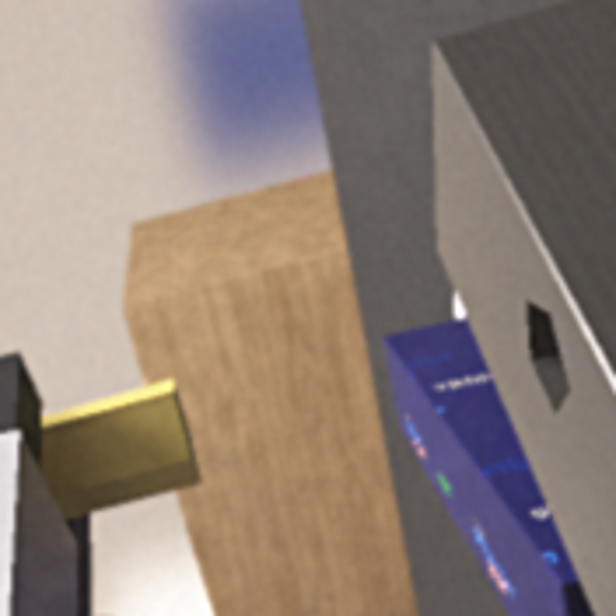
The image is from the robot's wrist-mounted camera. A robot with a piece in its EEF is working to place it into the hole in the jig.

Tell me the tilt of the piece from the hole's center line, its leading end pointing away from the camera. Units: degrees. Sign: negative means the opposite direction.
2
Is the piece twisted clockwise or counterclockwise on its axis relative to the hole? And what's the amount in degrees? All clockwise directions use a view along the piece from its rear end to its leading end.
counterclockwise, 5 degrees
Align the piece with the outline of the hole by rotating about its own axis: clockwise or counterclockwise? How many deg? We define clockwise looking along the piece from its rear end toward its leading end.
clockwise, 5 degrees
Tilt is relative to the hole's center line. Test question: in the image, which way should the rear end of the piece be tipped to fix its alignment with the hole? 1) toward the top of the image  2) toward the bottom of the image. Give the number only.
1
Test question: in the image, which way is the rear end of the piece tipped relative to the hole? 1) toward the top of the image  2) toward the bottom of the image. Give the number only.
2
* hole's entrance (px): (545, 355)
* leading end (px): (186, 429)
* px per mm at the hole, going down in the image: 8.7
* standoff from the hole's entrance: 42.3 mm
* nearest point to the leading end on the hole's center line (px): (188, 436)
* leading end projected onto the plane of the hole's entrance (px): (545, 348)
